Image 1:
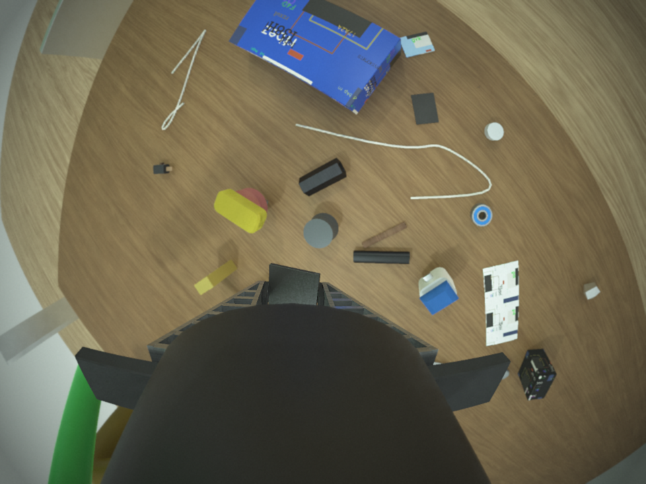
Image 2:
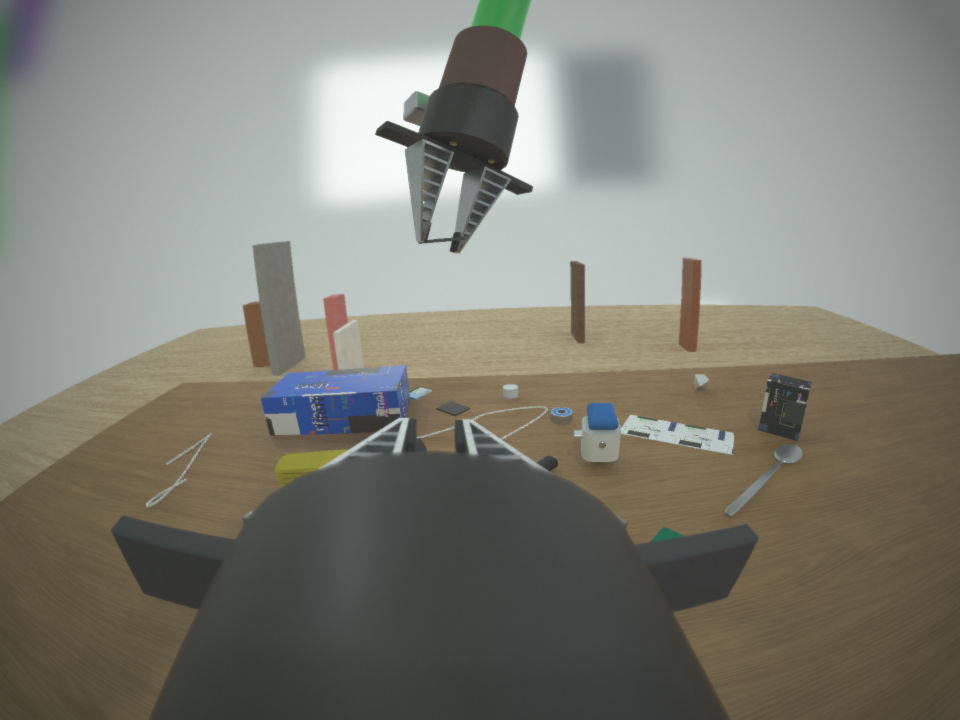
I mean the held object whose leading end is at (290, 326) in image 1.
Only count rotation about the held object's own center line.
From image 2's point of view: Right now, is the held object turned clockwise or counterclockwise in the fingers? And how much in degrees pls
20 deg counterclockwise

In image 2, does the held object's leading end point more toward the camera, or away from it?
toward

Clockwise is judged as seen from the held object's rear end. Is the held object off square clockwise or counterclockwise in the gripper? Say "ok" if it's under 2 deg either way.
clockwise

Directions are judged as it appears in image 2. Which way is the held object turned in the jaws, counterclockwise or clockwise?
counterclockwise
